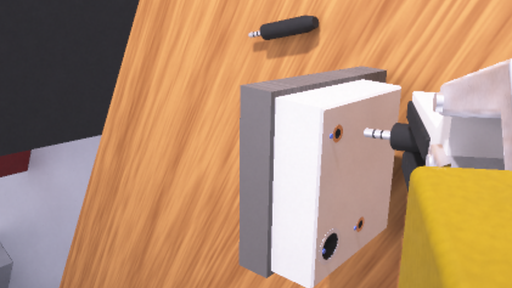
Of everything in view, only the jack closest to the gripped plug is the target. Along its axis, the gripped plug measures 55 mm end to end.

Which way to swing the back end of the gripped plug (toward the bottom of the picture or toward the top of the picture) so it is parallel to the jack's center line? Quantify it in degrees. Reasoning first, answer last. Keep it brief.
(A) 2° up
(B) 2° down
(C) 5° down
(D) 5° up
Tip at (365, 132)
20 mm back along its center line: (410, 138)
If it were straight, that would be at (411, 143)
The difference has a component of 5.2 px toward the top of the picture
At about 2.69 px/mm, that's 5.2 / 2.69 = 1.9 mm
Its back end leans asin(1.9 / 20) = 5° that way, so its tip points toward the bottom of the picture
Answer: C
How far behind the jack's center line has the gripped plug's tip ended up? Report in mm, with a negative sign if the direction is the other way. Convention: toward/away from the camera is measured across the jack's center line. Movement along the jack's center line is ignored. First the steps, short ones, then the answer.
Tip at (365, 132), jack at (337, 133)
Gap along the axis ≈ 10.1 mm
Pushed straight in, it lands at (344, 127)
Its miss has a component of 4.5 px away from the viewer
Scale that way ≈ 1.27 px/mm
Offset = 4.5 / 1.27 = 3.5 mm
Answer: +3.5
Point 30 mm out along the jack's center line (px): (405, 150)
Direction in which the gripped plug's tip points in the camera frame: [-0.82, -0.10, 0.56]
